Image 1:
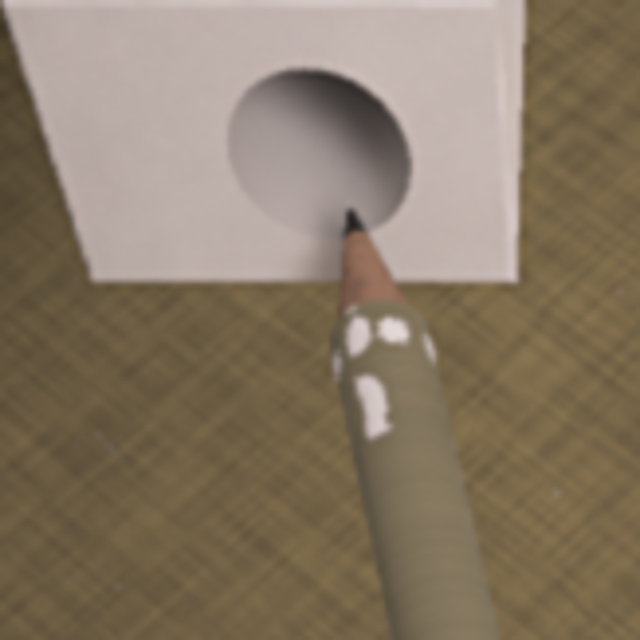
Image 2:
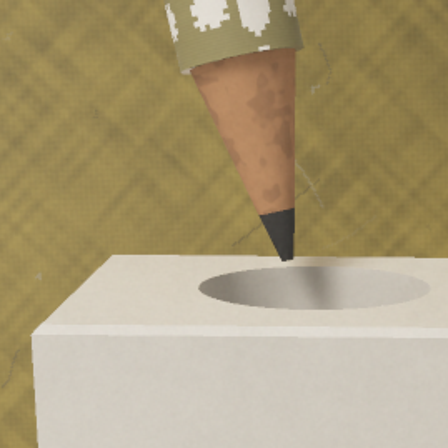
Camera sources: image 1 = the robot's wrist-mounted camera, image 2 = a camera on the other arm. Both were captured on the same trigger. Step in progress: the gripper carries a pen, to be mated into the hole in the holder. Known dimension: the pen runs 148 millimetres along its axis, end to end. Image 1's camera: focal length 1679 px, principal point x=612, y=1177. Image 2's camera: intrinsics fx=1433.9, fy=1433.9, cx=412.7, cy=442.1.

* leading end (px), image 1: x=350, y=212
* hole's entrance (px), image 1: x=320, y=158
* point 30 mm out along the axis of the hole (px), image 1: x=296, y=404
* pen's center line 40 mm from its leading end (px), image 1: x=431, y=571
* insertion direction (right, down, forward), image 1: [0.00, -0.93, 0.38]
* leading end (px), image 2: x=287, y=260
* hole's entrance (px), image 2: x=315, y=286
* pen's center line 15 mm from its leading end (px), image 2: x=242, y=58
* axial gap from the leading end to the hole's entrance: 1.1 mm
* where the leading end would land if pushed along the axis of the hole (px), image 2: x=288, y=274
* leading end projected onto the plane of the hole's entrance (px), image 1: x=351, y=204
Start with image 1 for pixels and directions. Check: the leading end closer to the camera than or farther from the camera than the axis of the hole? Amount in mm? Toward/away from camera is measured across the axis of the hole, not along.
farther, 4.0 mm
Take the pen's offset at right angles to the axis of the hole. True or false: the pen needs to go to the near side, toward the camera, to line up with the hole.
True
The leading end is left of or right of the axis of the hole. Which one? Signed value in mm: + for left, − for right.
-3.2
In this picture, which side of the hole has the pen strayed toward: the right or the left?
It has strayed toward the right.
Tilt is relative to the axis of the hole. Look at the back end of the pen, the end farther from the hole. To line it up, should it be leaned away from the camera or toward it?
Toward it
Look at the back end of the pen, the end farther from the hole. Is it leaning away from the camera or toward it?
Away
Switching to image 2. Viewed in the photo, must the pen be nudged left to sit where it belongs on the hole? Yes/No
No
